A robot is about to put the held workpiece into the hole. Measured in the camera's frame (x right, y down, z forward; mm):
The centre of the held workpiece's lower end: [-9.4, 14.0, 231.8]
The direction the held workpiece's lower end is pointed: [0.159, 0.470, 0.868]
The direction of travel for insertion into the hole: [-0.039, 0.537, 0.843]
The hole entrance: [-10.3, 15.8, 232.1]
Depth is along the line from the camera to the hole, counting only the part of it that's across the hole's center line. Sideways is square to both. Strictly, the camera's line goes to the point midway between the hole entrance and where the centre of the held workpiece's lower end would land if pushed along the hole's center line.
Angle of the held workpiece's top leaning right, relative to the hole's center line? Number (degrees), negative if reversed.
-11

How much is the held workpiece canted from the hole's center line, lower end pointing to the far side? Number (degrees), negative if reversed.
+4

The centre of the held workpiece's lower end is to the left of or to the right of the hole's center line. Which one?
Right

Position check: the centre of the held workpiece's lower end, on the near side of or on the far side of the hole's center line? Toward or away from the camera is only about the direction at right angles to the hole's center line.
Far side
